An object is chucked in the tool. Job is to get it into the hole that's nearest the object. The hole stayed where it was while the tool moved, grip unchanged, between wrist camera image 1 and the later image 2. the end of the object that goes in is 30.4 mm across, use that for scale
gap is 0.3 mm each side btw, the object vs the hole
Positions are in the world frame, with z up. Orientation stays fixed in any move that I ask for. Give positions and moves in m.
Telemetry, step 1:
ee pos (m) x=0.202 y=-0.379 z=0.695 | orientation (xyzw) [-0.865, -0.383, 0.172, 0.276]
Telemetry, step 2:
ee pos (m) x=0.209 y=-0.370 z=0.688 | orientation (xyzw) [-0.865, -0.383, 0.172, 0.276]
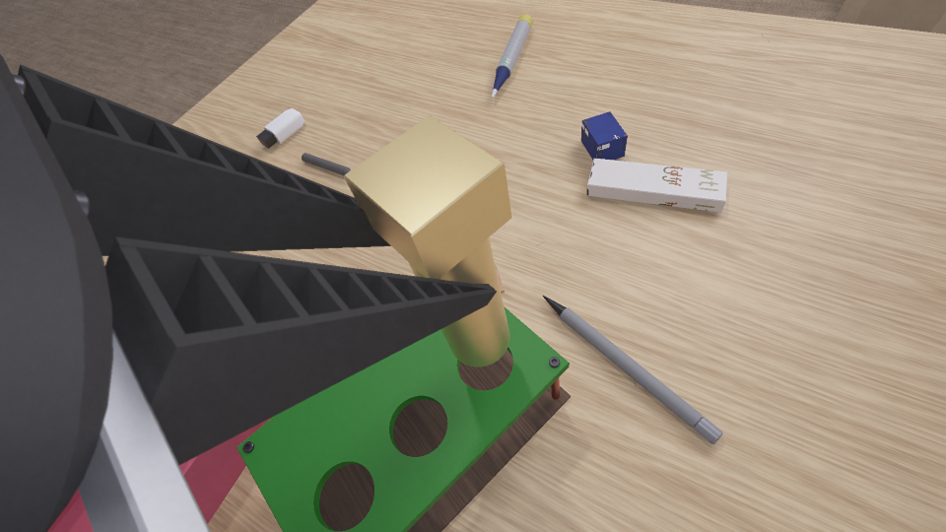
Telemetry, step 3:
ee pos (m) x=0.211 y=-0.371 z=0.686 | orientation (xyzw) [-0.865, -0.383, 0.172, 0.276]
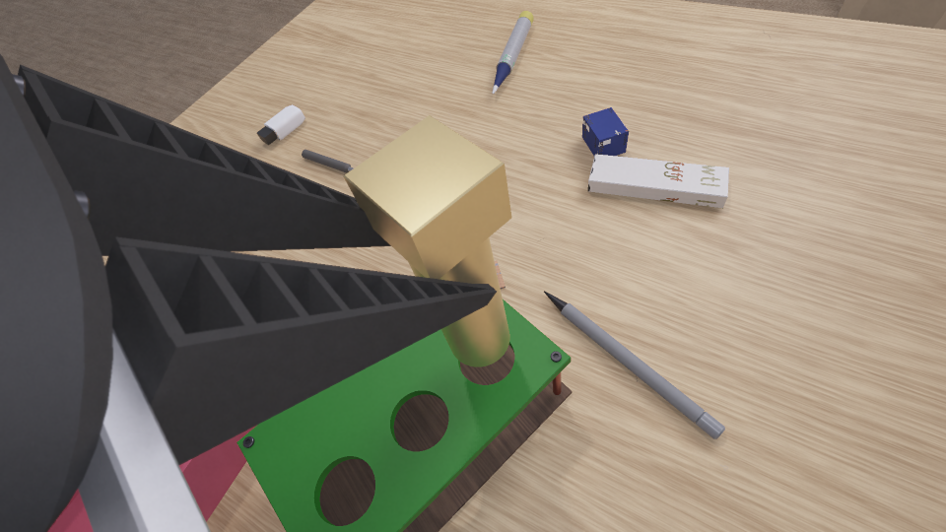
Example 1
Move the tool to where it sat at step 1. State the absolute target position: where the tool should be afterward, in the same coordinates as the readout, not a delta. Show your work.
Now at x=0.211 y=-0.371 z=0.686
Move by x=-0.009 y=-0.008 z=0.009
x: 0.211 - 0.009 = 0.202
y: -0.371 - 0.008 = -0.379
z: 0.686 + 0.009 = 0.695
Answer: x=0.202 y=-0.379 z=0.695

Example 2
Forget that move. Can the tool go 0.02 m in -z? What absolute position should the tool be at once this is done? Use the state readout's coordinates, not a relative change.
x=0.211 y=-0.371 z=0.666
